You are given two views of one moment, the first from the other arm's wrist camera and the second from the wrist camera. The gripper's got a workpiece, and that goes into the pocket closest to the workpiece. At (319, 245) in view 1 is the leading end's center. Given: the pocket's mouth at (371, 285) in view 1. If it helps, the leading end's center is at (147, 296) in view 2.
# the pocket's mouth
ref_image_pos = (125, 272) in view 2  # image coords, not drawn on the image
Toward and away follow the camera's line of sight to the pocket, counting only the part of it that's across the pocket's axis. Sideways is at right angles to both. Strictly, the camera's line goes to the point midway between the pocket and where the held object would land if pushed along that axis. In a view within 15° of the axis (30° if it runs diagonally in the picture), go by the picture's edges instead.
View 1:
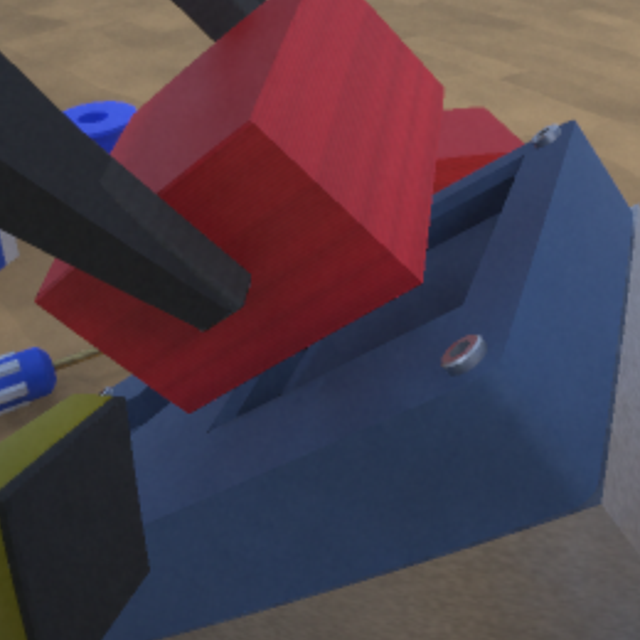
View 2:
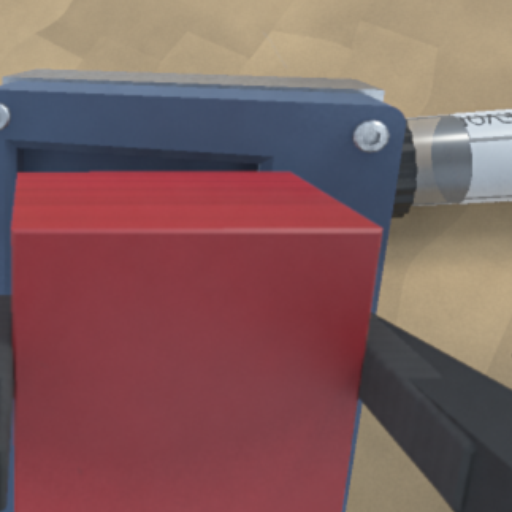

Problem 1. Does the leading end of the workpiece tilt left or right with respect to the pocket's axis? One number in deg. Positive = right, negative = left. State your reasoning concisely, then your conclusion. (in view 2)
Leading end at (147, 296)
30 mm back along its center line: (183, 387)
If it were straight, that would be at (125, 380)
The difference has a component of 58.4 px right
At about 7.28 px/mm, that's 58.4 / 7.28 = 8.0 mm
Its back end leans asin(8.0 / 30) = 15° that way, so its leading end points left
So: -15
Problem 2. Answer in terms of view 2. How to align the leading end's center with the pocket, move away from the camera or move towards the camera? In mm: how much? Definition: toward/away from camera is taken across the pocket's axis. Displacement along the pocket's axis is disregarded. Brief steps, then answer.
View 2: leading end at (147, 296), pocket at (125, 272)
View 1: leading end at (319, 245), pocket at (371, 285)
Let g be the gap along the axis, d the offset away from view 2's camera, and s the offset to the right in view 2
s ≈ 5.5 mm
In view 2 it looks 2.7 mm out along the axis: 0.39 g + 0.92 d - 0.05 s = 2.7
In view 1 it looks 10.2 mm out along the axis: 0.97 g + 0.19 d - 0.18 s = 10.2
Solving: g = 11.9 mm, d = -1.8 mm
So: Away, 1.8 mm
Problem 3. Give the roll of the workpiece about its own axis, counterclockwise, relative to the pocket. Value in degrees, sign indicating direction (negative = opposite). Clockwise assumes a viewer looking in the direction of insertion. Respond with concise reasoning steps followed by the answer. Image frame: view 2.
Across its leading end, its midline runs from (18, 296) to (276, 296)
Matched to the pocket, that would run from (18, 294) to (276, 298)
So it's rolled about 1° counterclockwise
So: +1
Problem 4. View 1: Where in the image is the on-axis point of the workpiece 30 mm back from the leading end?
(184, 123)
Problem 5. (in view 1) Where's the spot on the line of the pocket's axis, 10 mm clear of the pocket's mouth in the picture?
(336, 239)
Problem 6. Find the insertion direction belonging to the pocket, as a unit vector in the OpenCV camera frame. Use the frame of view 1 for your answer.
[0.54, 0.73, 0.41]
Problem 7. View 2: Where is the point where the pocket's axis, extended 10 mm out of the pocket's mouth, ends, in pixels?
(118, 291)
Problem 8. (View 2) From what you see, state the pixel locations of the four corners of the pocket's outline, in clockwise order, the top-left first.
(14, 149), (261, 166), (237, 396), (12, 360)
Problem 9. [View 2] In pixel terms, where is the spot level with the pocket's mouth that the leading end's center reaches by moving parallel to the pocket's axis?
(153, 273)
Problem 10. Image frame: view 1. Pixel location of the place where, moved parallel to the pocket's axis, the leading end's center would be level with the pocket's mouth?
(363, 301)
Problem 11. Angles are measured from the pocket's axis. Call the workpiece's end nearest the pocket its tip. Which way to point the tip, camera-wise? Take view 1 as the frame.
Toward the camera.
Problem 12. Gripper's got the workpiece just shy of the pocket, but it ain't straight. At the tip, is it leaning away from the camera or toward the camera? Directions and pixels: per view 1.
Away
